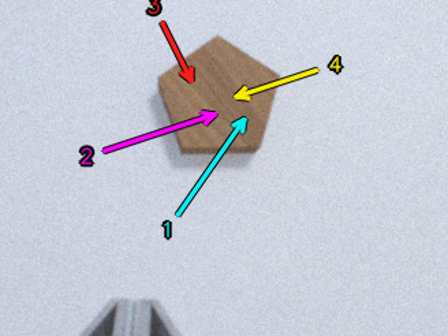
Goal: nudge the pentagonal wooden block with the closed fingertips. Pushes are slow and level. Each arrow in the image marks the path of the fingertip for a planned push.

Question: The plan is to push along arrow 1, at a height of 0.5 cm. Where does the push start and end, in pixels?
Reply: From (178, 214) to (244, 119)

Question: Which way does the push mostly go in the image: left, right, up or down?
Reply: up

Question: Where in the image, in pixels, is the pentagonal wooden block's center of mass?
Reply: (218, 100)

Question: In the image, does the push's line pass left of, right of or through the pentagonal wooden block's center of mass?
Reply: Right of it

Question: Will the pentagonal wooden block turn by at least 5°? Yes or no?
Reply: Yes
